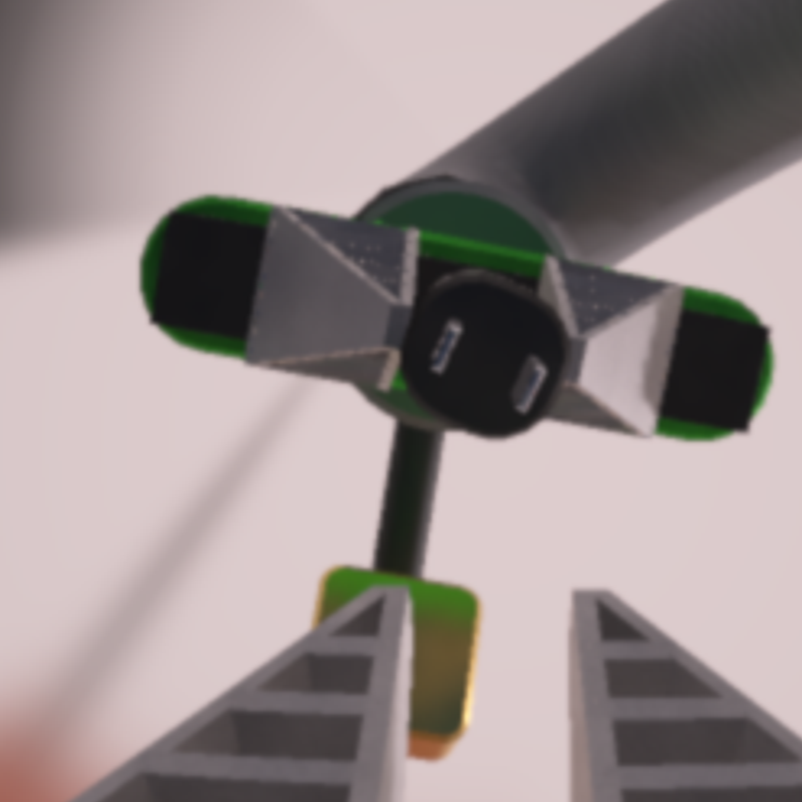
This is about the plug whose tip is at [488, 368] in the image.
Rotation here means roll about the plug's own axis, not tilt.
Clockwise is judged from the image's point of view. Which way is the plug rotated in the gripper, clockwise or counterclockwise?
clockwise
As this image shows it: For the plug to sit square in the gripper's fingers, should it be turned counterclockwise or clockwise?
counterclockwise
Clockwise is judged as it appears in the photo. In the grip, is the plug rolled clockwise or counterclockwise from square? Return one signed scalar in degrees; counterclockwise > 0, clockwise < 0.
-14
